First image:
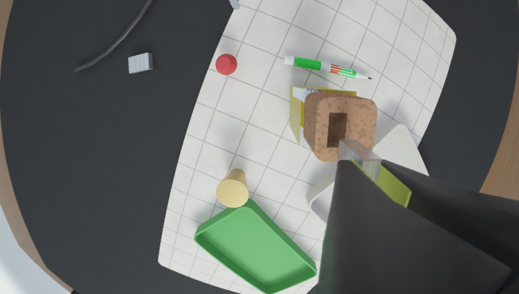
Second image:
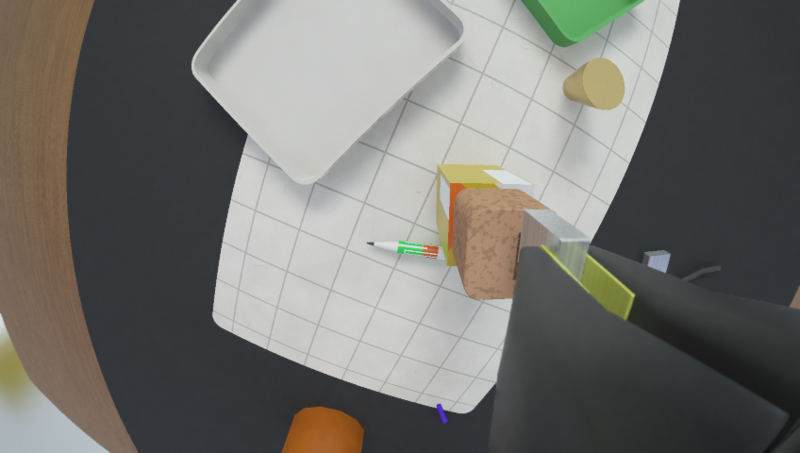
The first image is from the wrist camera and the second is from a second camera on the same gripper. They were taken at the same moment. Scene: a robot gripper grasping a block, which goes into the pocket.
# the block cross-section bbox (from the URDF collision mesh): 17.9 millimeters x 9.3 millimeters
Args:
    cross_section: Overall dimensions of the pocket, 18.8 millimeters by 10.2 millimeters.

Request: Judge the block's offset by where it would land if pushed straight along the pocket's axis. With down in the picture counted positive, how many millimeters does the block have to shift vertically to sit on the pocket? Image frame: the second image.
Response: 11.2 mm
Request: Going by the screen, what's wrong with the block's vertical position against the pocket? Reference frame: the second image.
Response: It's high
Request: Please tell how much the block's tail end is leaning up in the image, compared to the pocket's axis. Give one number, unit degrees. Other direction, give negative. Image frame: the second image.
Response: 0
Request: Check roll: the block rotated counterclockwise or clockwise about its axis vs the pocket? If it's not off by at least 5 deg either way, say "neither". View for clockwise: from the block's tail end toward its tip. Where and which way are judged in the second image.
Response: neither
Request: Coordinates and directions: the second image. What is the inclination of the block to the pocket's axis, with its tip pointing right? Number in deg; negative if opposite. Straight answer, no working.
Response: 0
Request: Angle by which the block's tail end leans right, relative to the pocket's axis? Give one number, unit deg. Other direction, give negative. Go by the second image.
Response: 0
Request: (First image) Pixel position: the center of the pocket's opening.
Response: x=337, y=130
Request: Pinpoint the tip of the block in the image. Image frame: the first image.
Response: x=345, y=156
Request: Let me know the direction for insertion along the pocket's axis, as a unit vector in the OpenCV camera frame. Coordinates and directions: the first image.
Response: [0.03, -0.31, 0.95]
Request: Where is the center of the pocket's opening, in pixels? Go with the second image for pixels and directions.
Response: x=528, y=256
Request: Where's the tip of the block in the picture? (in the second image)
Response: x=533, y=235
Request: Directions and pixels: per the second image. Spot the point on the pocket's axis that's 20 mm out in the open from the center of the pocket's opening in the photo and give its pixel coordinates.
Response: x=549, y=282
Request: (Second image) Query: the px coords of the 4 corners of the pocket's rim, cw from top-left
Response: x=518, y=232, x=544, y=232, x=537, y=279, x=512, y=280
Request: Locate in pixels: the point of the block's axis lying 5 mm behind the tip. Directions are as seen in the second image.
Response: x=538, y=240
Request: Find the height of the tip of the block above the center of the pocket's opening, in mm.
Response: 8.2 mm
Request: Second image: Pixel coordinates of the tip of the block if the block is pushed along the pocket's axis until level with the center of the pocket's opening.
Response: x=525, y=227
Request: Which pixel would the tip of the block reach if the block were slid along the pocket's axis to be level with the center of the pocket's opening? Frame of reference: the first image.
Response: x=340, y=150
